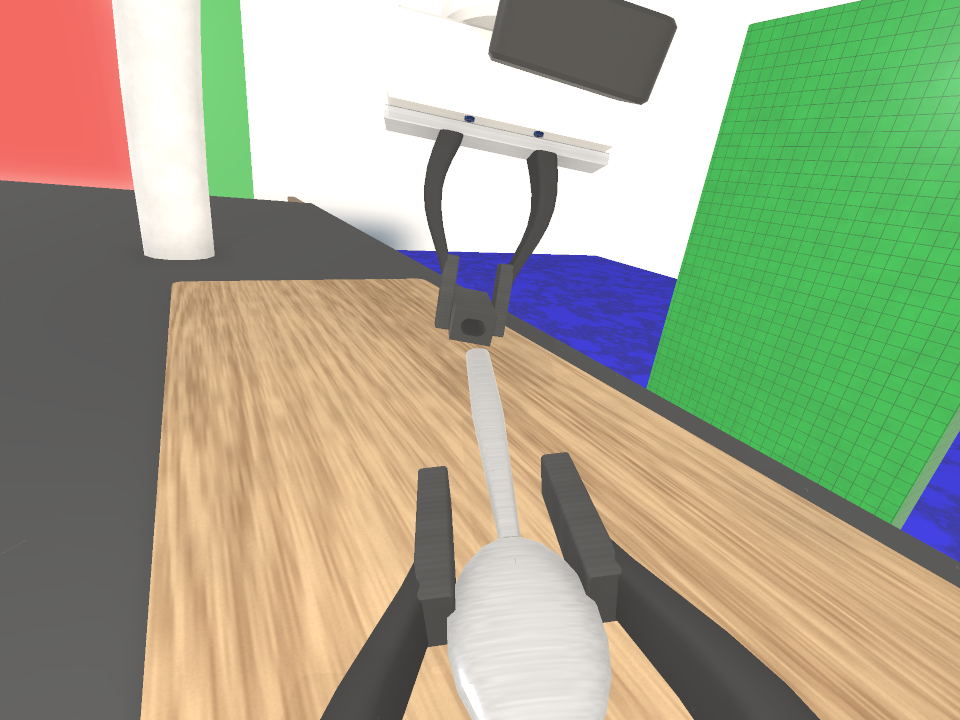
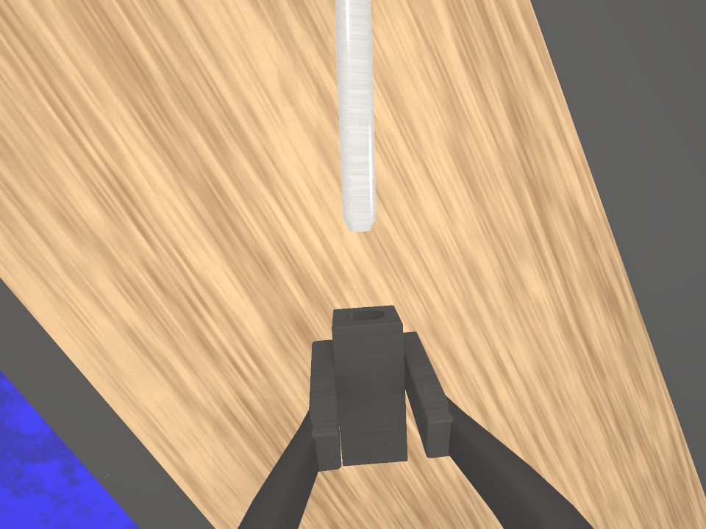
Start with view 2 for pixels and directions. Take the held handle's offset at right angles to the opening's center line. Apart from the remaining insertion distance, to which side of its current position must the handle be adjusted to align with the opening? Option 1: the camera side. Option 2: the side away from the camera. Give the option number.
1

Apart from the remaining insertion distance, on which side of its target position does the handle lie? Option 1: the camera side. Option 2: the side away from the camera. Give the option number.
2

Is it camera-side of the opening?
No.

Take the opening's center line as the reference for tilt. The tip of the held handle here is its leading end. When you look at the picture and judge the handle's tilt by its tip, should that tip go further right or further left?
The tip should go further right.
